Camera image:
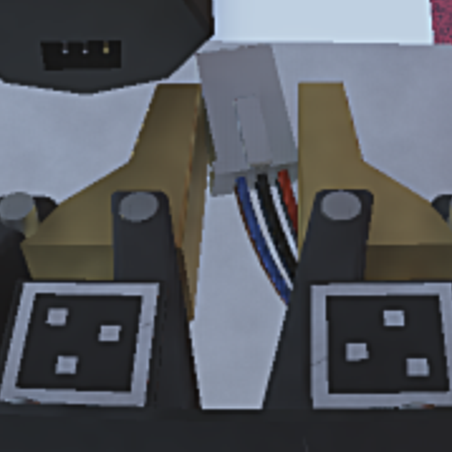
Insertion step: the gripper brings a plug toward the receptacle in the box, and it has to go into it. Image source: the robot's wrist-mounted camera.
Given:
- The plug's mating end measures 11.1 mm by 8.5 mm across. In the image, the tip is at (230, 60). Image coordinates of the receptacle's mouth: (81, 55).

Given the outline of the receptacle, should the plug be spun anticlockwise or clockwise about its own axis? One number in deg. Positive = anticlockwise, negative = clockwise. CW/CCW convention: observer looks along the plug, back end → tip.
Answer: -2
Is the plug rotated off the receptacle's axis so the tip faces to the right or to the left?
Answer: Left
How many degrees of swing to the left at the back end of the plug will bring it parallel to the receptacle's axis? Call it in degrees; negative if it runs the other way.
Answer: 7
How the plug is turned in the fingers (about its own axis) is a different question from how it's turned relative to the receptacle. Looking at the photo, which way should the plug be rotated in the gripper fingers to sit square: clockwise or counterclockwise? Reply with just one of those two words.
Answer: counterclockwise
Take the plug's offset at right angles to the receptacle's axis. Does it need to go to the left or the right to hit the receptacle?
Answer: left
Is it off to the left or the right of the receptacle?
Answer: right
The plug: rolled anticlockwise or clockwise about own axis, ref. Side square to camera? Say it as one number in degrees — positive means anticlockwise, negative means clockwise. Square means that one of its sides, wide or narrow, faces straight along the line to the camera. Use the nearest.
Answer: -10
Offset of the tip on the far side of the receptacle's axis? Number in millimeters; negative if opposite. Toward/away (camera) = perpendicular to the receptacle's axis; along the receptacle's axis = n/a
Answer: 2
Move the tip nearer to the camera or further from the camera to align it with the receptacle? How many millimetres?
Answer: 2 mm nearer
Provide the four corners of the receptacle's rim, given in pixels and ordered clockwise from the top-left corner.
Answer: (40, 42), (121, 40), (120, 68), (44, 70)
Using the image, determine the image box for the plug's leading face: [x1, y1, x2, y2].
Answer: [192, 42, 270, 79]
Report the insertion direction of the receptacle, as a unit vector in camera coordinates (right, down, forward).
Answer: [-0.10, -0.93, 0.36]
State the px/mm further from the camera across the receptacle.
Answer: 3.3
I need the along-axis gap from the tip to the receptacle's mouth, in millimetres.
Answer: 1
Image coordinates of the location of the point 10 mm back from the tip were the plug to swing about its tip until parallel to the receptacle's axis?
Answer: (235, 123)
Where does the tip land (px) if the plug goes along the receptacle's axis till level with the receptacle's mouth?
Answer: (230, 56)
